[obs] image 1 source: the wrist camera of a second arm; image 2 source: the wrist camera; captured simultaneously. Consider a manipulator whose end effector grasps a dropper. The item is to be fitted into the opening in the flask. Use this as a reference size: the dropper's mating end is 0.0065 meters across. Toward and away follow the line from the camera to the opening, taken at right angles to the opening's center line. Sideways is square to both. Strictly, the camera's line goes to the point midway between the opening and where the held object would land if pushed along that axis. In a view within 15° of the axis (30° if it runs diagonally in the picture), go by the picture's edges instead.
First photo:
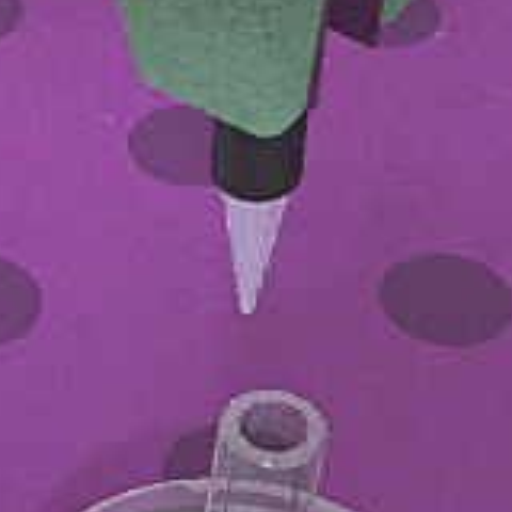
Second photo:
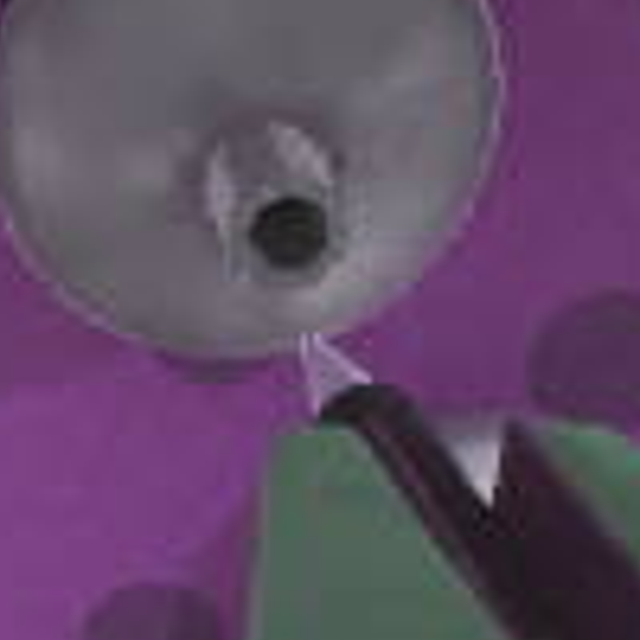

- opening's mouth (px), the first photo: (273, 426)
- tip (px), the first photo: (246, 308)
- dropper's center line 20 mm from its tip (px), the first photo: (257, 155)
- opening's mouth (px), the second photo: (288, 234)
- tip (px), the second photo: (308, 340)
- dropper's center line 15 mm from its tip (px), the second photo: (354, 415)
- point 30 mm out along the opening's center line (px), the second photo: (343, 360)
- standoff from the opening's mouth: 13.5 mm
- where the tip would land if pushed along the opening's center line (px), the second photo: (286, 286)
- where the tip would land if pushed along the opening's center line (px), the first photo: (231, 406)
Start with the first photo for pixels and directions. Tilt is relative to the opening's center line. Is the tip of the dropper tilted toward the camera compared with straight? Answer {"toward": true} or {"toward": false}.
{"toward": false}
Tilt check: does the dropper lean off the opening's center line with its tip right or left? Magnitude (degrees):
right, 3°
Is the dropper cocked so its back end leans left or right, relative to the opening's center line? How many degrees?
left, 3°
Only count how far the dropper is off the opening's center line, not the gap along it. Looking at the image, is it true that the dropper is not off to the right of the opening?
Yes
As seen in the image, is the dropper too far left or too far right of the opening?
Too far left
